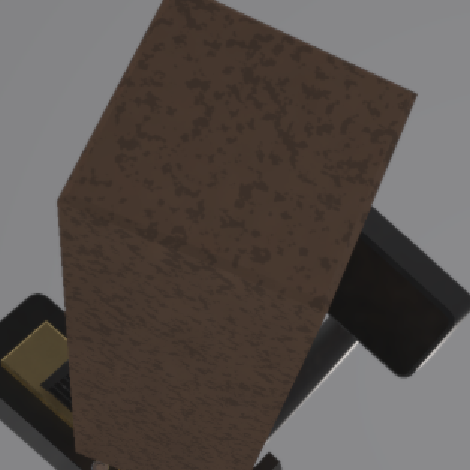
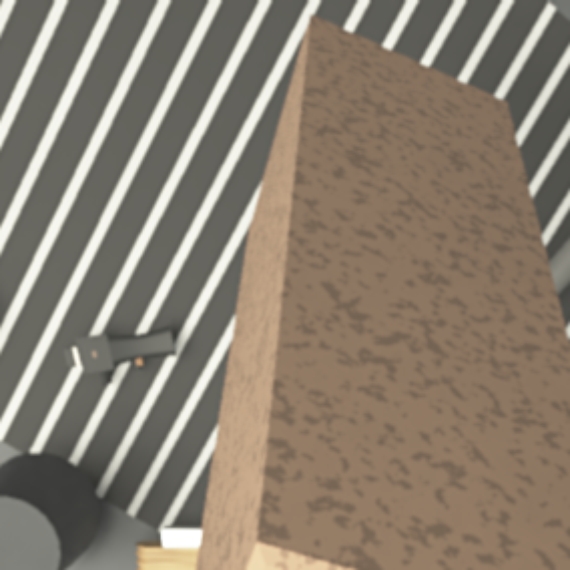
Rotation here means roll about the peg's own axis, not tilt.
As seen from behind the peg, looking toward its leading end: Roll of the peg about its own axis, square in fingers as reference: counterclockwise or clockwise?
clockwise

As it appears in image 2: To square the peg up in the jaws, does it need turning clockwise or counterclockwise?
counterclockwise

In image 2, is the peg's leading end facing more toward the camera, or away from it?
away

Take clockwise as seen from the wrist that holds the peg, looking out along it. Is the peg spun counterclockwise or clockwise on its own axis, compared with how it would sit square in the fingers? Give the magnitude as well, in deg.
clockwise, 21°
